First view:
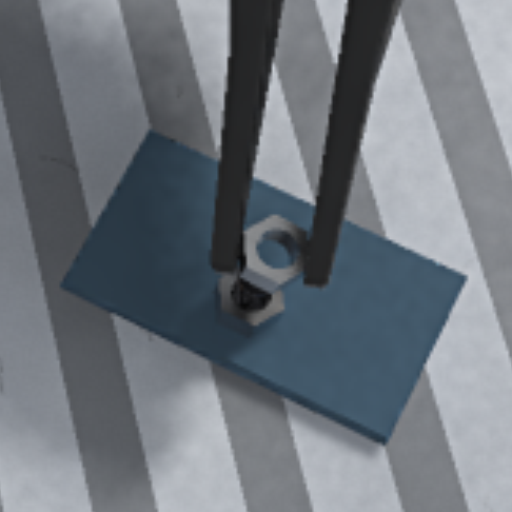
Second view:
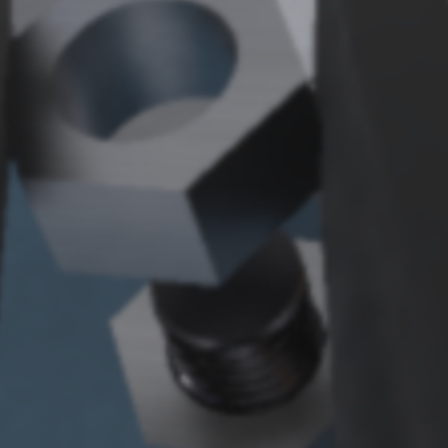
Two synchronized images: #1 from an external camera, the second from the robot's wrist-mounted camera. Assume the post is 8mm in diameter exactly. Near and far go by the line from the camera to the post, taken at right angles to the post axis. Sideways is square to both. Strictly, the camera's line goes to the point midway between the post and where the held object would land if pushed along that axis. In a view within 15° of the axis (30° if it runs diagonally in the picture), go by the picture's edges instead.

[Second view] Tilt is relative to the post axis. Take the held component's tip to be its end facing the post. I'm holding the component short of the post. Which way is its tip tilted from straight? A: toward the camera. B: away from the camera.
A
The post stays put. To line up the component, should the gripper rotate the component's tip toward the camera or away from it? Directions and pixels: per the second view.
Rotate the tip 7.9° away from the camera.
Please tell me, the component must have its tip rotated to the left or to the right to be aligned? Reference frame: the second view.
To the left.
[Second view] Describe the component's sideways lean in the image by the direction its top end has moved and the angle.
Left, 2.5°
